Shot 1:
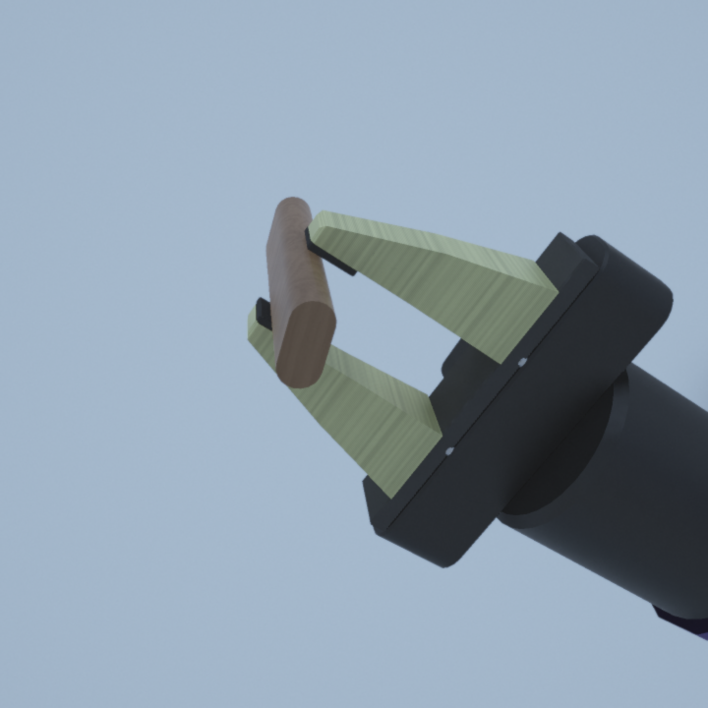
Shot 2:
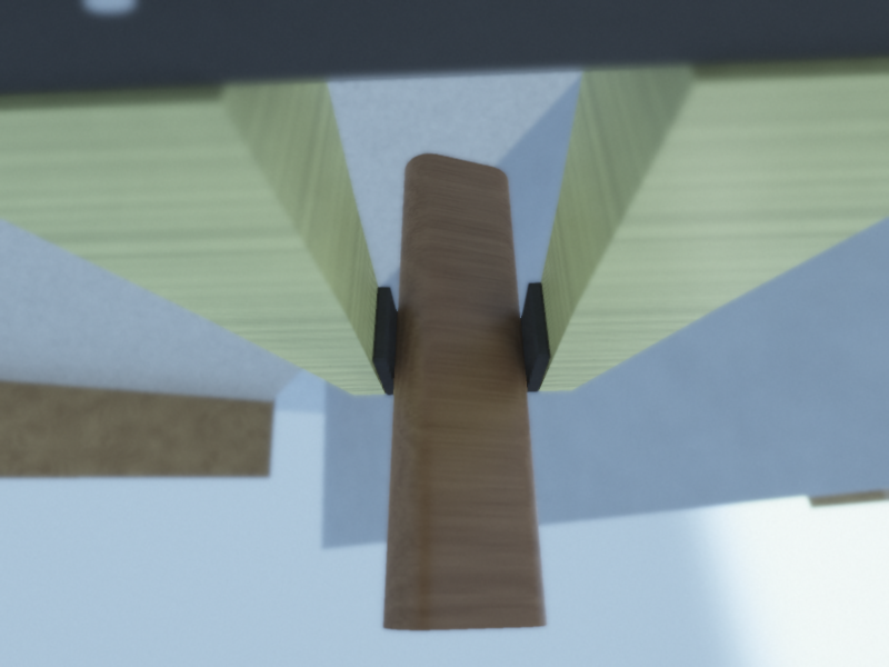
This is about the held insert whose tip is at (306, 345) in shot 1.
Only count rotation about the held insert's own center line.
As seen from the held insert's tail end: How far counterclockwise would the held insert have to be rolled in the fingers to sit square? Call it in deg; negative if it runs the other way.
18

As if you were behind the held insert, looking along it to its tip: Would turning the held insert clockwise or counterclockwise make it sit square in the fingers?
Counterclockwise

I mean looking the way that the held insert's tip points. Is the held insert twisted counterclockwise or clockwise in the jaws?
Clockwise

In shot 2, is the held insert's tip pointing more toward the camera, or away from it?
Away

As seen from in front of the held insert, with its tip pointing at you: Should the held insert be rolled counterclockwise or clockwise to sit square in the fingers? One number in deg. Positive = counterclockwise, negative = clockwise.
-18
